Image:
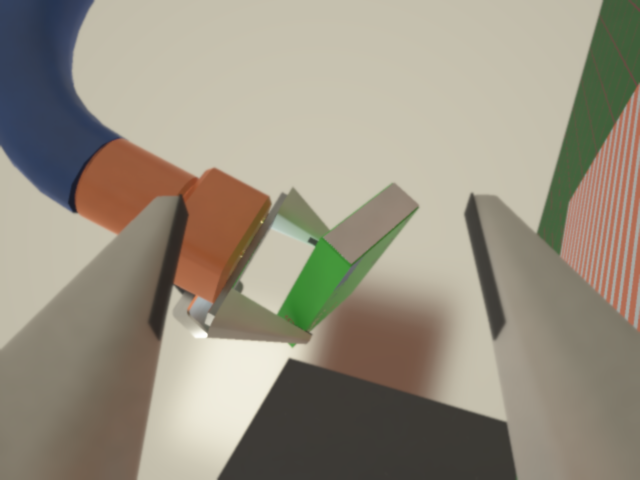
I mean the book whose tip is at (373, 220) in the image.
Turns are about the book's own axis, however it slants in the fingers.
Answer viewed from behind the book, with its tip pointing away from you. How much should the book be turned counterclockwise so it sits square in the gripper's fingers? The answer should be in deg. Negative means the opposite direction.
-21

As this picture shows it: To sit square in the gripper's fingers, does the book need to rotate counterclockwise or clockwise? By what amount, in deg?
21° counterclockwise

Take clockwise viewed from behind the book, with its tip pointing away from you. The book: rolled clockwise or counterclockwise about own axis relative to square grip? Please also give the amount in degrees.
21° counterclockwise

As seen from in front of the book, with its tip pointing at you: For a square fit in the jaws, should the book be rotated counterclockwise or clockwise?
Counterclockwise
